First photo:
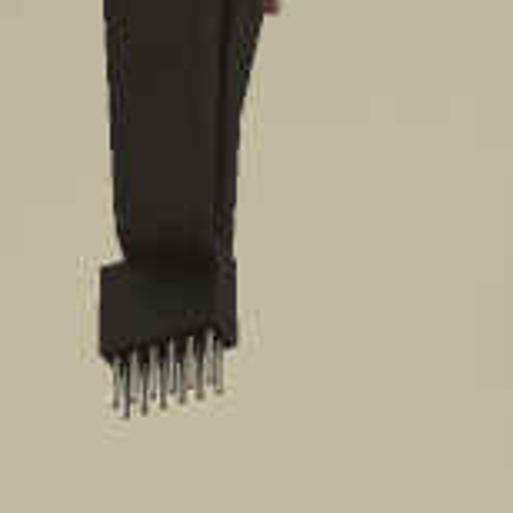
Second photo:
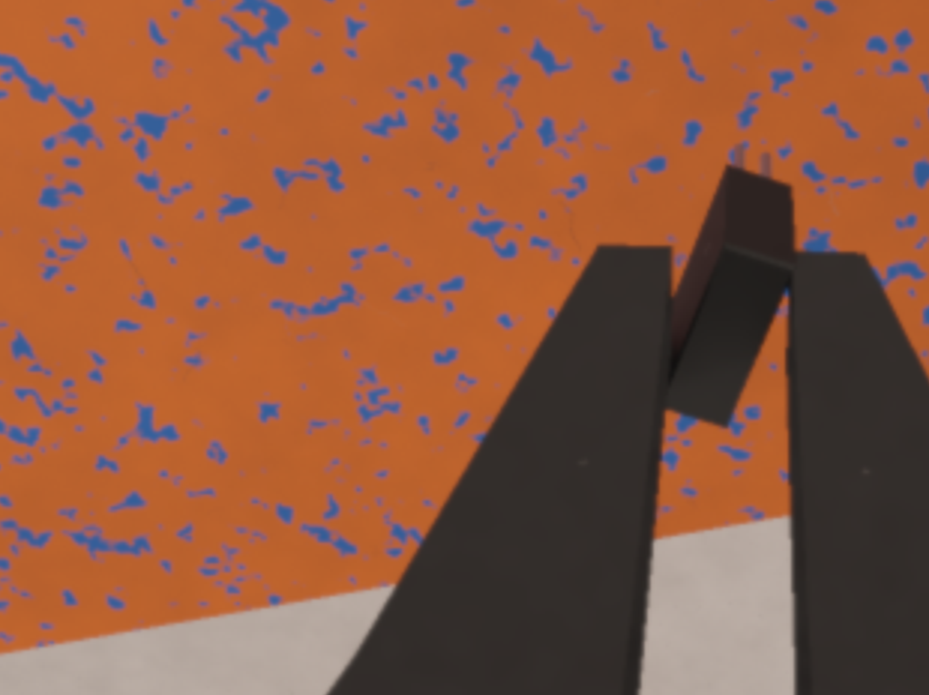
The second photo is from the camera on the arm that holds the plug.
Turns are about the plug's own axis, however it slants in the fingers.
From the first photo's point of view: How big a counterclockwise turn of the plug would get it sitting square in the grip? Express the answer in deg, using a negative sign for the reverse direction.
-18.2

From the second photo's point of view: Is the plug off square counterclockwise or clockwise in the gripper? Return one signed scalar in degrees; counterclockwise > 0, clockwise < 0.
-18.2
